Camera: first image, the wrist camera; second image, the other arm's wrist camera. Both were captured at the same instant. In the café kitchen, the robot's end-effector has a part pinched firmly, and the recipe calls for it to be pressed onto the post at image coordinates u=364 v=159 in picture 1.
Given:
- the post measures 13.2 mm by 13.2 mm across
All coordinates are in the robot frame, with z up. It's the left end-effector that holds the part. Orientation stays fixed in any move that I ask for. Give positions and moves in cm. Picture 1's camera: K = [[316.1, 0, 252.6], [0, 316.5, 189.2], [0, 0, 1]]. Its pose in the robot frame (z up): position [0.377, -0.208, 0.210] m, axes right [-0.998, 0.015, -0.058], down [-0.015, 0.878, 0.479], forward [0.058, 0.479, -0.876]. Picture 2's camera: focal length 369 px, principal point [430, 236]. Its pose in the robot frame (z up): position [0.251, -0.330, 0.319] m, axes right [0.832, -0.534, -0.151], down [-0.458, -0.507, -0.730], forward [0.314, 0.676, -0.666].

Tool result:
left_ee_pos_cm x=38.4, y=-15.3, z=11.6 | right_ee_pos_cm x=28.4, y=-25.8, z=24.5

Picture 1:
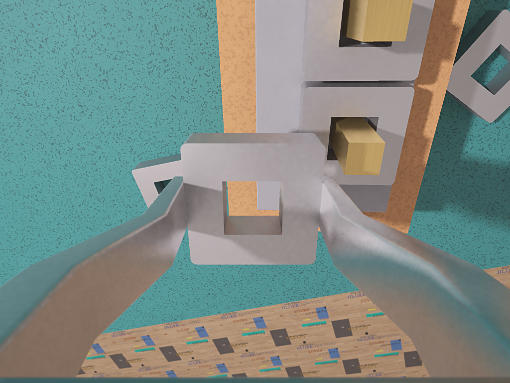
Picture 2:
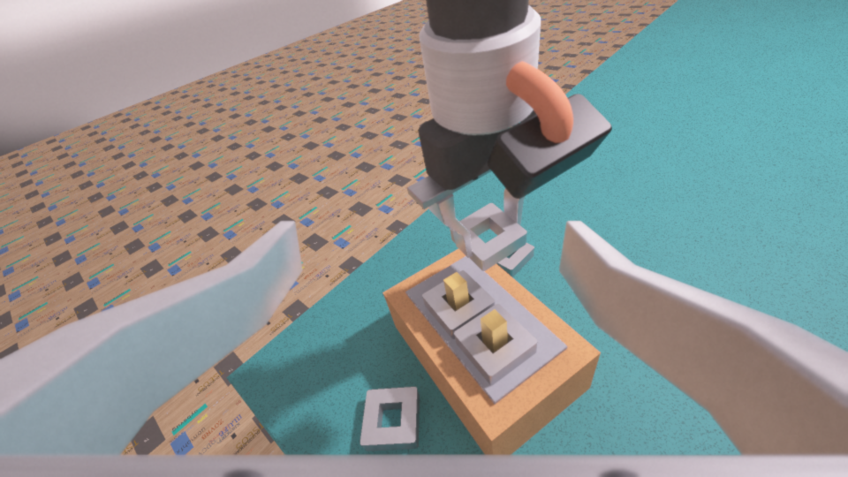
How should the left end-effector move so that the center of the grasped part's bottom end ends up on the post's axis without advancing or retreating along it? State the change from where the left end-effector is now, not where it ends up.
x=-4.2, y=-0.9, z=0.0
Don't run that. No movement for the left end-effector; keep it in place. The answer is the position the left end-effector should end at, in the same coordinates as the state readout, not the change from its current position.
x=38.4, y=-15.3, z=11.6
